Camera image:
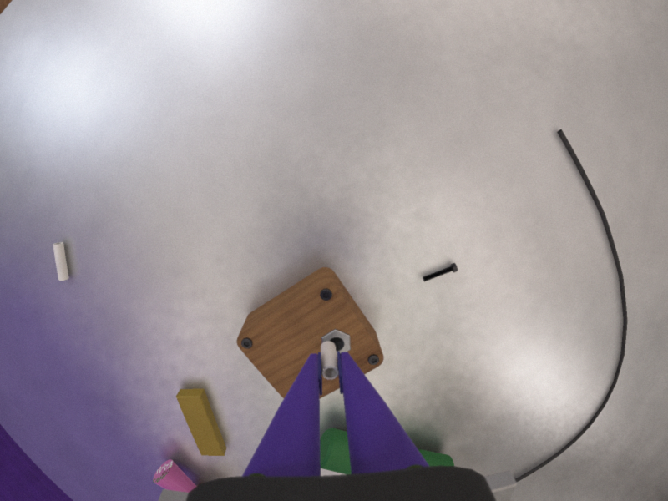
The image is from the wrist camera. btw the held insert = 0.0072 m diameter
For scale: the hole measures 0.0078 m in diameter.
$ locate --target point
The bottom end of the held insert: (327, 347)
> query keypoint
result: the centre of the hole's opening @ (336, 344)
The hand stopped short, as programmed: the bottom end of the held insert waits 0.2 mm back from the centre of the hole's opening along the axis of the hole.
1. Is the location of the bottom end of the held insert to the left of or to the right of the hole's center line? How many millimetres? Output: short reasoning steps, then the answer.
Tip at (327, 347), hole at (336, 344)
Gap along the axis ≈ 0.2 mm
Pushed straight in, it lands at (327, 347)
Its miss has a component of 8.6 px to the left
Scale that way ≈ 2.07 px/mm
Offset = 8.6 / 2.07 = 4.2 mm
Final answer: 4.2 mm left

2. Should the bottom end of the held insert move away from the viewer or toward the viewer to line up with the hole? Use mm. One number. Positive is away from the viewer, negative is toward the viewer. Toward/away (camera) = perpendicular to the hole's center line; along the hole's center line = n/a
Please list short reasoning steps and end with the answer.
Tip at (327, 347), hole at (336, 344)
Gap along the axis ≈ 0.2 mm
Pushed straight in, it lands at (327, 347)
Its miss has a component of 2.5 px away from the viewer
Scale that way ≈ 1.79 px/mm
Offset = 2.5 / 1.79 = 1.4 mm
Final answer: -1.4

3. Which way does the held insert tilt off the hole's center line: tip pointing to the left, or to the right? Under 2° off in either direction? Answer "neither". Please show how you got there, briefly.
Tip at (327, 347)
20 mm back along its center line: (330, 369)
If it were straight, that would be at (329, 369)
The difference has a component of 1.0 px to the right
At about 2.31 px/mm, that's 1.0 / 2.31 = 0.4 mm
Its tail end leans asin(0.4 / 20) = 1° that way, so its tip points to the left
Final answer: neither
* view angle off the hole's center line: 29°
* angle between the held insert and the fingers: 1°
